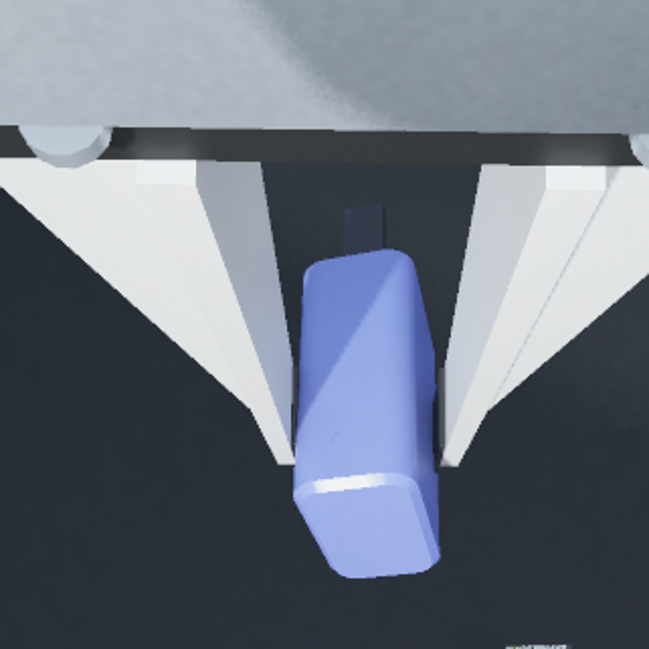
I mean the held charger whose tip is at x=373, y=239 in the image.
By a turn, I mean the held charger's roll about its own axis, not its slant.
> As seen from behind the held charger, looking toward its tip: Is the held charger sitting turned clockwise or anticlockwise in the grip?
Anticlockwise
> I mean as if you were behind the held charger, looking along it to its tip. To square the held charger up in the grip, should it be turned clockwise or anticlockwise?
Clockwise
